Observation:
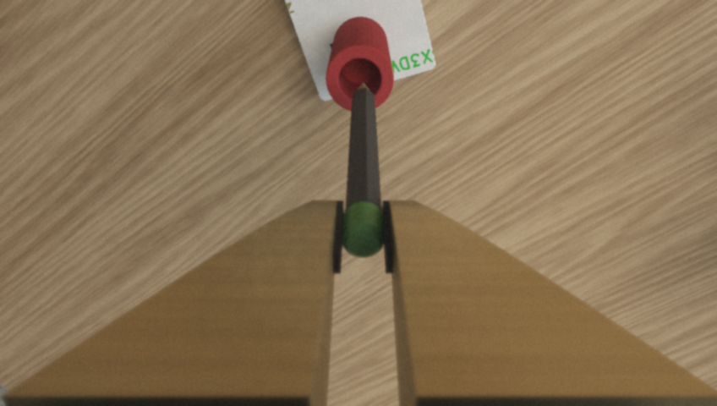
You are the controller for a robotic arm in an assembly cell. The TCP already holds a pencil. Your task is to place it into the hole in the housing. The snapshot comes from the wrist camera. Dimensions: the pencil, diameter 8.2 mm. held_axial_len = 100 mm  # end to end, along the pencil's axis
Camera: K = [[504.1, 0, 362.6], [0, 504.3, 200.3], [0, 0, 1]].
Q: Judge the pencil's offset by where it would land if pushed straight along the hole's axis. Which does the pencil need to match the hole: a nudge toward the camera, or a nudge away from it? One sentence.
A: It needs a nudge toward the camera.
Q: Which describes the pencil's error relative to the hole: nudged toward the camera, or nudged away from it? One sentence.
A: It's nudged away from the camera.
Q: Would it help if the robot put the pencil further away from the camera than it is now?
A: No
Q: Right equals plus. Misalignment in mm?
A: 1.2 mm
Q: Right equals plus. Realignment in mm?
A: -1.2 mm
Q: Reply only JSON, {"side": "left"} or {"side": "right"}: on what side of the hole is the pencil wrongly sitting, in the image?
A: {"side": "right"}
